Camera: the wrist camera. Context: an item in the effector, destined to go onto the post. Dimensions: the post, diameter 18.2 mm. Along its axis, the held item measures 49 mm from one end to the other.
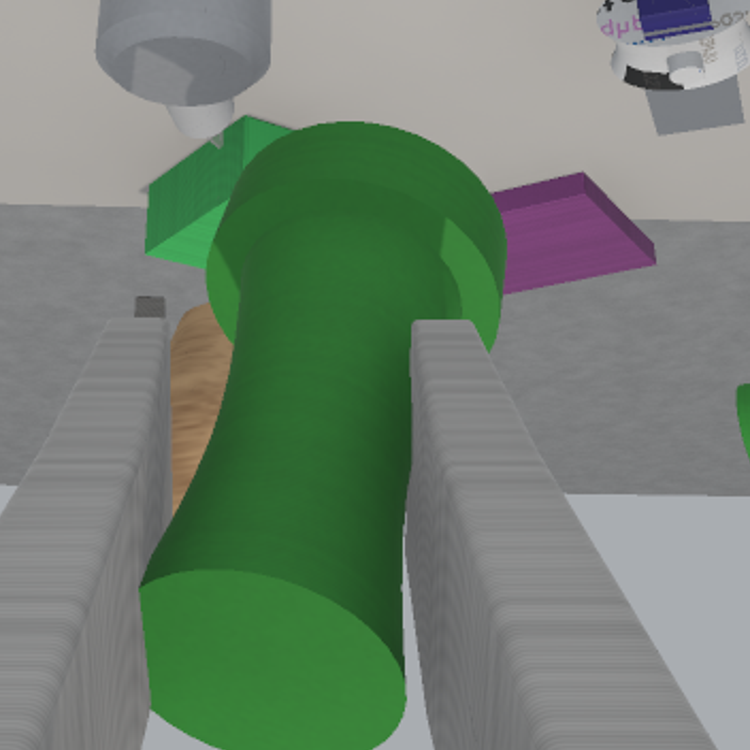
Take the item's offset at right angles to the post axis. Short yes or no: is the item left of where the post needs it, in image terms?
No
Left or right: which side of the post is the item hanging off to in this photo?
right
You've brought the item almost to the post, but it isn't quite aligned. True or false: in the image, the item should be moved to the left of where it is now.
True
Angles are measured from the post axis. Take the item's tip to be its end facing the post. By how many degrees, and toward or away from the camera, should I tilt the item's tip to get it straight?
28 degrees, toward the camera.
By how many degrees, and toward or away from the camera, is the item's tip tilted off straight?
28 degrees, away from the camera.
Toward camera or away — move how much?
8.2 mm toward the camera.
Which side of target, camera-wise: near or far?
Far.
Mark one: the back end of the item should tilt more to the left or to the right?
right
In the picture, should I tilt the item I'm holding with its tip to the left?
Yes
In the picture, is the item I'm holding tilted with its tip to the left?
No
